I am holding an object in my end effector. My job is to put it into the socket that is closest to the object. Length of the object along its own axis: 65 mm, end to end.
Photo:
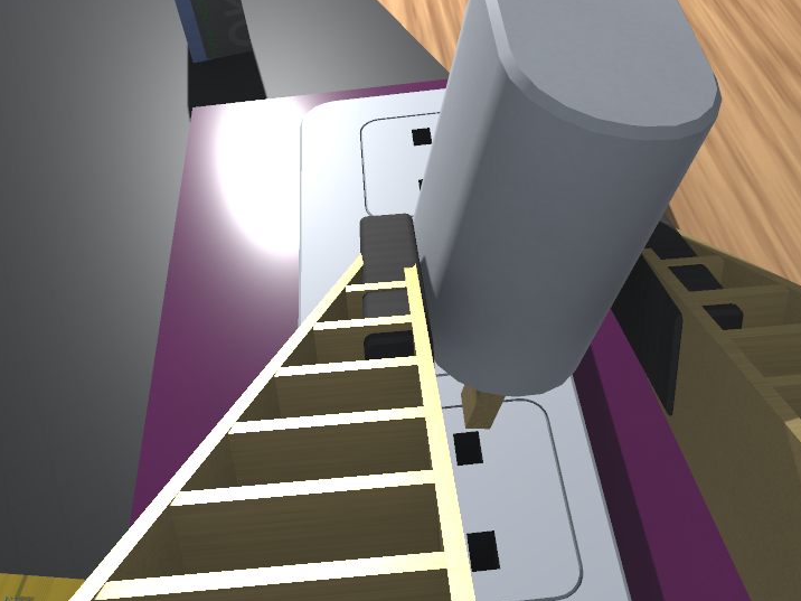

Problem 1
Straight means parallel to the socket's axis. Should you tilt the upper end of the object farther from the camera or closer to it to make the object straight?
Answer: farther

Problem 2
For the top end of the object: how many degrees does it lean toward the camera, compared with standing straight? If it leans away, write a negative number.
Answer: +2°

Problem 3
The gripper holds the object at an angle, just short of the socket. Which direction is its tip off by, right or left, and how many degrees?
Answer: Left, 14 degrees

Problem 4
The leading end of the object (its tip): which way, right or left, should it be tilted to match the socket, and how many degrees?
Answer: Right, 14°

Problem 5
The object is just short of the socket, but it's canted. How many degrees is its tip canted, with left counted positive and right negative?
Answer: +14°

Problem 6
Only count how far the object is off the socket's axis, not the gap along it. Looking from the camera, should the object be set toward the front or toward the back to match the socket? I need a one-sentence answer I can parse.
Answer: It should be set toward the front.

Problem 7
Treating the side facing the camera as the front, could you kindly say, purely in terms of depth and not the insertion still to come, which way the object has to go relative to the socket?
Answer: Toward the front

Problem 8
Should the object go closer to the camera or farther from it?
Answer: Closer
